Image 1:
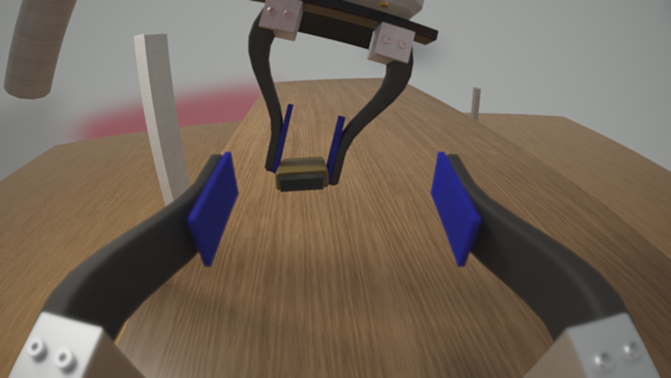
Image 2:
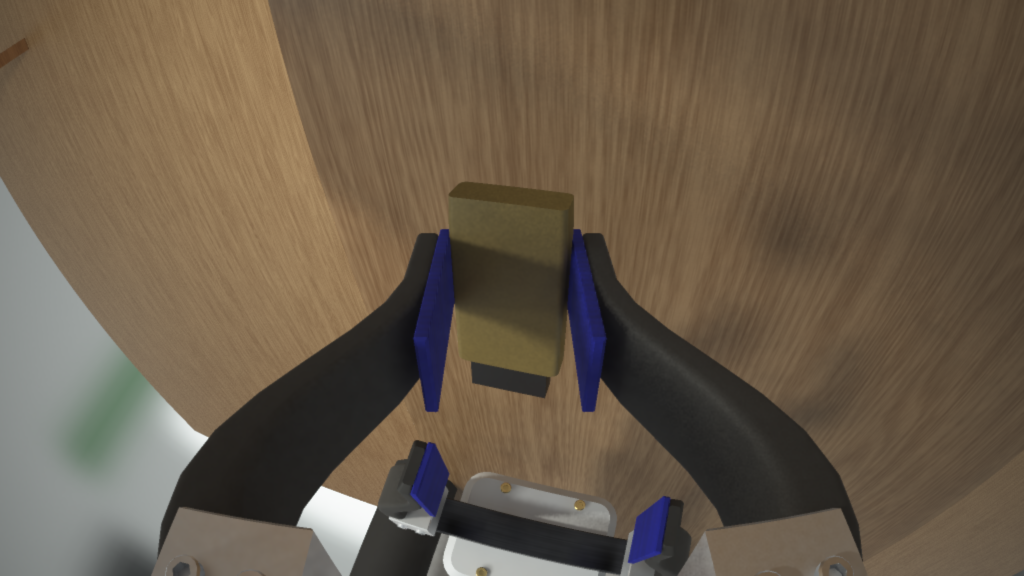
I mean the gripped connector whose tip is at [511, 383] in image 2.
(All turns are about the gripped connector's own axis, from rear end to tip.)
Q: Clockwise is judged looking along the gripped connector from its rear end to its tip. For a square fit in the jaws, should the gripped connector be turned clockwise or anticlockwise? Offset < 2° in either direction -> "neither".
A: anticlockwise

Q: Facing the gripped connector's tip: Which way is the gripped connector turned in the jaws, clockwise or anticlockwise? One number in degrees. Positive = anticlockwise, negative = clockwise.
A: 16.4

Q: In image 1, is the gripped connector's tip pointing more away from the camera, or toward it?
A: toward

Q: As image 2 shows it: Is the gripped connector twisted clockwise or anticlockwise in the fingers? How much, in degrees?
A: 16.4° clockwise

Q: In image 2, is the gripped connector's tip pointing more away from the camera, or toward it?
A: away

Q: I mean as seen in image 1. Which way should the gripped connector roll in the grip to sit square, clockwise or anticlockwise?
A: clockwise
